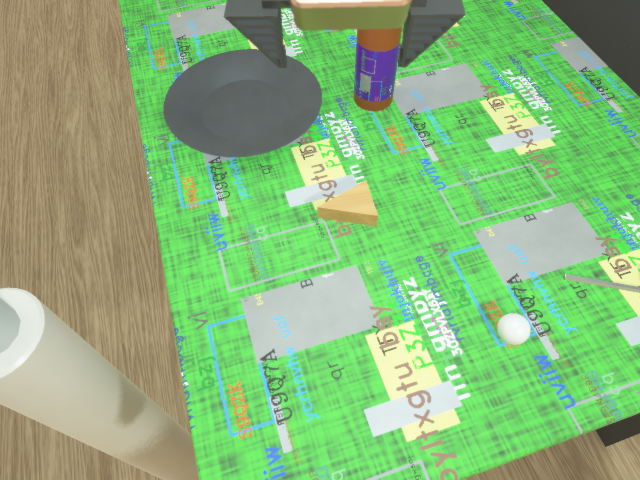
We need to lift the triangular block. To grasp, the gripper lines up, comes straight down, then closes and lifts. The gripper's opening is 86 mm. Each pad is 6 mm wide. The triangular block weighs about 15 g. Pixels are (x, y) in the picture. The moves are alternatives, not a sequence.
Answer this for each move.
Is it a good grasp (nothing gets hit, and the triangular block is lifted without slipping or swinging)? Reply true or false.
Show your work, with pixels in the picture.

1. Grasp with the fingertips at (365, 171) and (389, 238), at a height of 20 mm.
Way in: clear.
Between the pads: nothing. They close 1 mm short of it.
Answer: false

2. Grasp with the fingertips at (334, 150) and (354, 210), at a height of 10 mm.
Way in: a finger hits the triangular block at (352, 207).
Answer: false

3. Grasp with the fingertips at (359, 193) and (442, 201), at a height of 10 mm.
Way in: a finger hits the triangular block at (358, 186).
Answer: false
